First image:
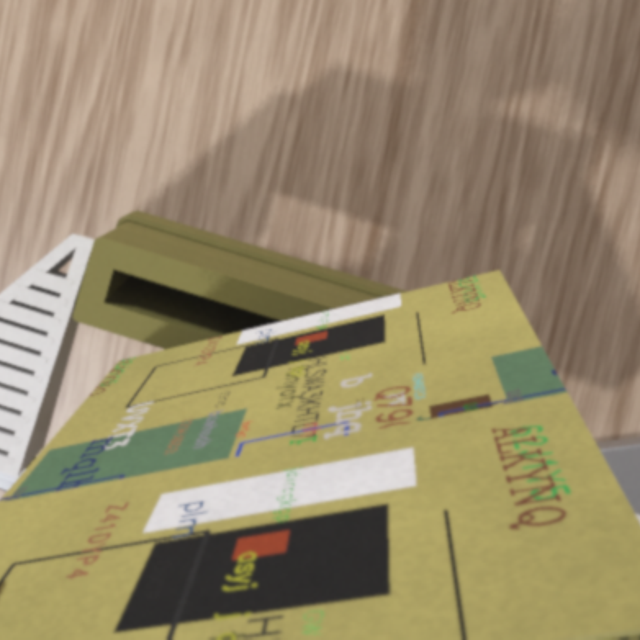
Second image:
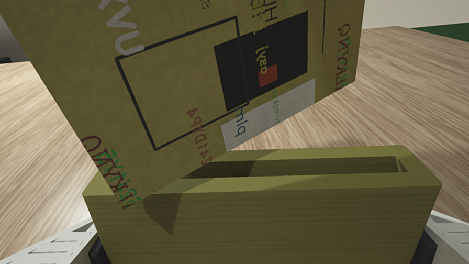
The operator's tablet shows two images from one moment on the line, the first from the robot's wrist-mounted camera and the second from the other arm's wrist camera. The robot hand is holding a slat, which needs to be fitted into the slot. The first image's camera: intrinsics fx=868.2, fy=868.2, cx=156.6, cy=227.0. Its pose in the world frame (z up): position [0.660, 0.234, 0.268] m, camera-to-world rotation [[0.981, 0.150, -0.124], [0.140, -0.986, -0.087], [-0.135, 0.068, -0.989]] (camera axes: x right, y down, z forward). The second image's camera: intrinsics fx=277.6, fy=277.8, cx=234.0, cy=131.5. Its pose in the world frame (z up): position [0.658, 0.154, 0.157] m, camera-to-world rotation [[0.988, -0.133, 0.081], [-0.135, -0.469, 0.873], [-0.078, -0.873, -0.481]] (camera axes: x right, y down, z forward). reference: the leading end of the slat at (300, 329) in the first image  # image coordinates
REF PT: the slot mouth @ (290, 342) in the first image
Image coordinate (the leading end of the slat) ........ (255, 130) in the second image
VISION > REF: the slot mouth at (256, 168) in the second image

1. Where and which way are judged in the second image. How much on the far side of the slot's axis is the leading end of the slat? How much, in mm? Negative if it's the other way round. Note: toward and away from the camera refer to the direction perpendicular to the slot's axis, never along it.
4.0
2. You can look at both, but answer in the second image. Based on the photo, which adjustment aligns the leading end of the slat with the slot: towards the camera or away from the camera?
towards
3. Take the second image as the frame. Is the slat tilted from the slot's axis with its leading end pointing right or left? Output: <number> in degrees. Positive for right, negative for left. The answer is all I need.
5.6
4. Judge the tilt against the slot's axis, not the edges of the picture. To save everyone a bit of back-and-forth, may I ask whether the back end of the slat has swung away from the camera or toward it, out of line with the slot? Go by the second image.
Toward
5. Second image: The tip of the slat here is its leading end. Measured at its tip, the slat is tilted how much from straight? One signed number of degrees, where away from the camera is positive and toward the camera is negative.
+8.8°
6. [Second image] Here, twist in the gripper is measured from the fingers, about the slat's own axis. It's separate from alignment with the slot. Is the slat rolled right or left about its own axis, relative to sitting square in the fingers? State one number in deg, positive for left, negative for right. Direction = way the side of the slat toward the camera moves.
-16.6
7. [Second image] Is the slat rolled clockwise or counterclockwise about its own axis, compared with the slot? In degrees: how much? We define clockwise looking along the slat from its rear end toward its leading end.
33.3° counterclockwise
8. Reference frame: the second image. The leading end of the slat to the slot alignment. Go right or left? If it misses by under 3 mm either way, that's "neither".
neither
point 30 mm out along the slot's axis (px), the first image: (300, 388)
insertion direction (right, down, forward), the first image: [0.10, -0.08, 0.99]
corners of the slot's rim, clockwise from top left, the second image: (120, 164), (394, 155), (409, 172), (110, 181)
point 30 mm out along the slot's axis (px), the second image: (255, 31)
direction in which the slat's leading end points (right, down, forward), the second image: [0.15, 0.78, 0.60]
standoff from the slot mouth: 7.7 mm
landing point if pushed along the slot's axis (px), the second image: (255, 158)
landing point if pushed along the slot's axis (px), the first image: (297, 320)
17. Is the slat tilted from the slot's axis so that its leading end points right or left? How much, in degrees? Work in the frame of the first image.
8.2° right
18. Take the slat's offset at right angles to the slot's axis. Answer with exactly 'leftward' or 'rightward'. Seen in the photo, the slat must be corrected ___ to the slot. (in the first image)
leftward
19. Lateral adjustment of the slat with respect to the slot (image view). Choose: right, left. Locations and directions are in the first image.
Left
